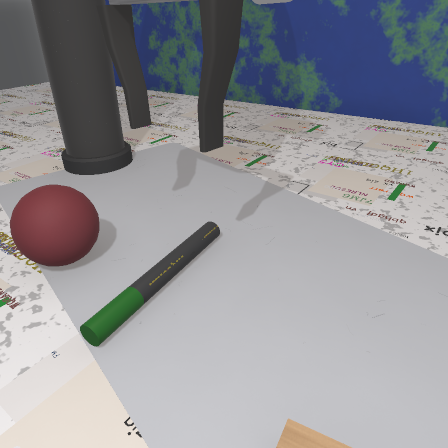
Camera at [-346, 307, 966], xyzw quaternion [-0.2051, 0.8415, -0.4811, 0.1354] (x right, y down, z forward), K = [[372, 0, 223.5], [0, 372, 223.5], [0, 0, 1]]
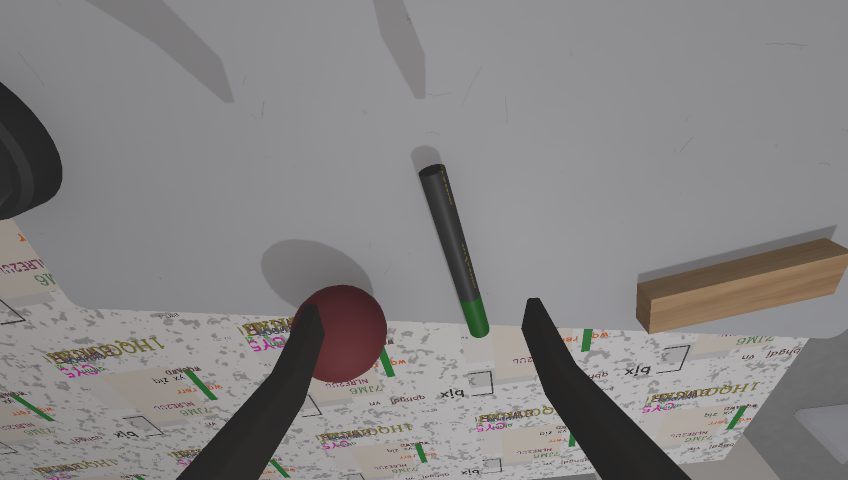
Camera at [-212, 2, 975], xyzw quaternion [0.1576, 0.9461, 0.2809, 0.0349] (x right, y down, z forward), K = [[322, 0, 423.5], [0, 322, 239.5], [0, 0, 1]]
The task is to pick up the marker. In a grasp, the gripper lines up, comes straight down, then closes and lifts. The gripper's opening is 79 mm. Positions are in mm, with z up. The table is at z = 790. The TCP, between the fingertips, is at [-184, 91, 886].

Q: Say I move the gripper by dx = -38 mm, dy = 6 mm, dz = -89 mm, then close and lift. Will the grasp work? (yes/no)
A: yes

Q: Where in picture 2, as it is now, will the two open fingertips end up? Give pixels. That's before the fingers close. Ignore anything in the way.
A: [418, 202] and [546, 199]

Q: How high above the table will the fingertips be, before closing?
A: 7 mm

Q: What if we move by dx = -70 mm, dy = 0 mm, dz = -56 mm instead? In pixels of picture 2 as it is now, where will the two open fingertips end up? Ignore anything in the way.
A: [474, 203] and [630, 198]

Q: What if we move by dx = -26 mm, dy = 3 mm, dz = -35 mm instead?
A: [392, 256] and [559, 251]

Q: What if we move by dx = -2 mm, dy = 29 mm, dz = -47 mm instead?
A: [370, 290] and [512, 286]

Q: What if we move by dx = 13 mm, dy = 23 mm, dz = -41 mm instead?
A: [340, 297] and [486, 293]
